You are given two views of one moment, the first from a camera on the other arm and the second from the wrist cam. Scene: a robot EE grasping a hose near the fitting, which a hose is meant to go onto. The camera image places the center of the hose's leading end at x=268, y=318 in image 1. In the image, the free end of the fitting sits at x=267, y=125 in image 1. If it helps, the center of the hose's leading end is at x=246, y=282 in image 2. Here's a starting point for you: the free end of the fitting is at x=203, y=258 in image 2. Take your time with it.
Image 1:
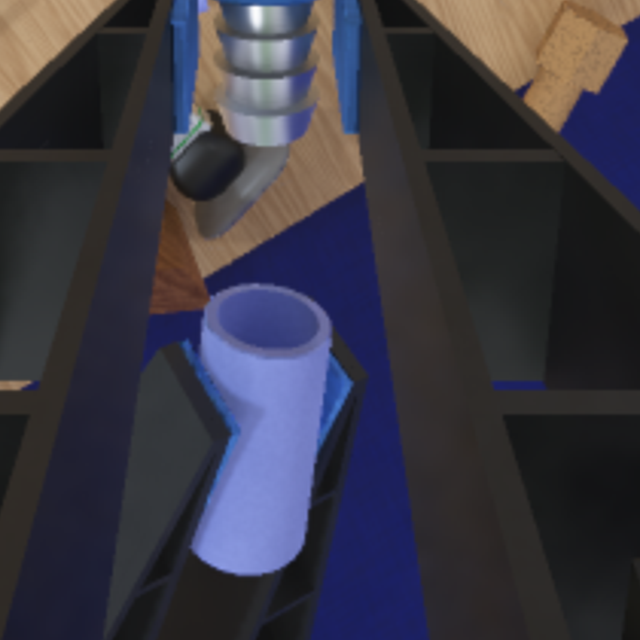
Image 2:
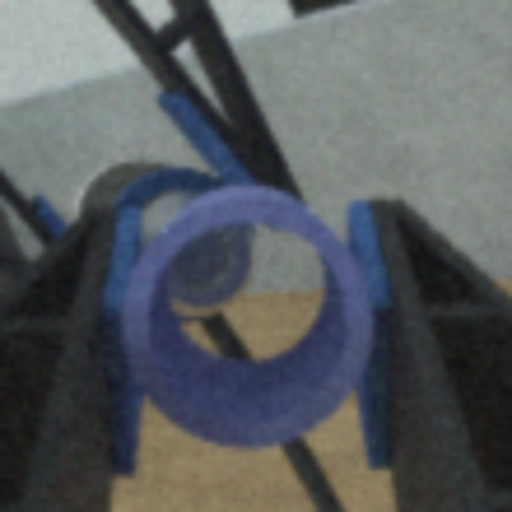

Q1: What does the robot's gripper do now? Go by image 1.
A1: Swing the hose's rear end 7° right and 6° to the far side, pivoting on its leading end. Then slide it straight on.
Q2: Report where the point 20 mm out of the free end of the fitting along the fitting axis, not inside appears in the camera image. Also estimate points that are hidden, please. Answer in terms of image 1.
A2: x=267, y=257
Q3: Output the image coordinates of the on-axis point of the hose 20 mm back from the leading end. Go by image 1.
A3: x=251, y=449
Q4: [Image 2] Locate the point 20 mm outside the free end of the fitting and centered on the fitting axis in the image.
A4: x=230, y=273
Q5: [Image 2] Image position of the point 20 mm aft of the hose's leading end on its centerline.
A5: x=247, y=305
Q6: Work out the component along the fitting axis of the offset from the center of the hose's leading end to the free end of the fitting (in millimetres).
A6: 29.5
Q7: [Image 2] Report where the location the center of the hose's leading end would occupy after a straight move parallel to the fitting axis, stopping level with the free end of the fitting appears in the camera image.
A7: x=203, y=258
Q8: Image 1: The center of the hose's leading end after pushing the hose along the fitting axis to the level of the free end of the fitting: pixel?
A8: x=267, y=126
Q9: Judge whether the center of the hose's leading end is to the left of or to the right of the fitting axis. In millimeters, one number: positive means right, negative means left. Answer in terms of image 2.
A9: 0.0
